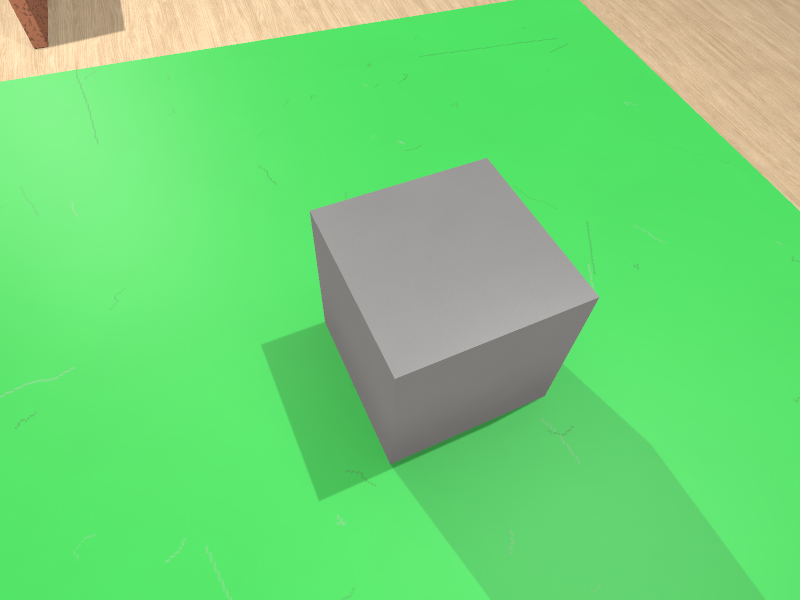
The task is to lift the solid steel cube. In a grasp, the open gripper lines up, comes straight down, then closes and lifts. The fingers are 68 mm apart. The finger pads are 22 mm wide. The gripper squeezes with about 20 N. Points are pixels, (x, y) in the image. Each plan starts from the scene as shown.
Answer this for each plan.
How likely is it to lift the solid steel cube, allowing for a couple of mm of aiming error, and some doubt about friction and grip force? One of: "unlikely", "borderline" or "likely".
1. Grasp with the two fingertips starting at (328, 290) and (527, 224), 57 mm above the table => borderline
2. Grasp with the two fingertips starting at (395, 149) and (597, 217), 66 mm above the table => unlikely
